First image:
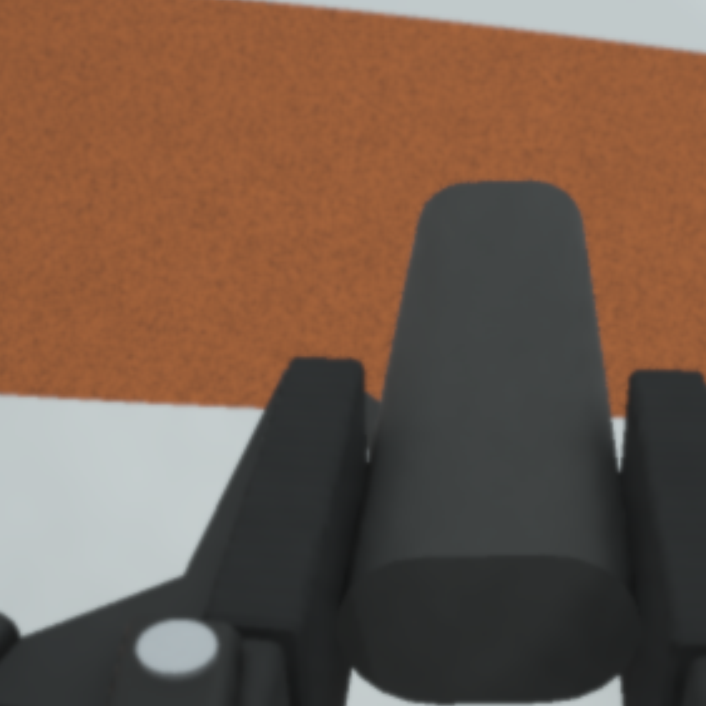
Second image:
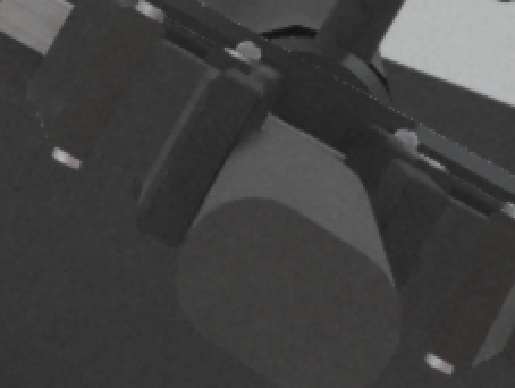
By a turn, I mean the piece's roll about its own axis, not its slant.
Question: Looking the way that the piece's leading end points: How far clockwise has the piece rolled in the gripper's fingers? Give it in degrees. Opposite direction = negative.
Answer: -4
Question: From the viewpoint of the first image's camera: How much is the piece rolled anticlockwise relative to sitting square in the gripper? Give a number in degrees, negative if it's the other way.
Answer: 4
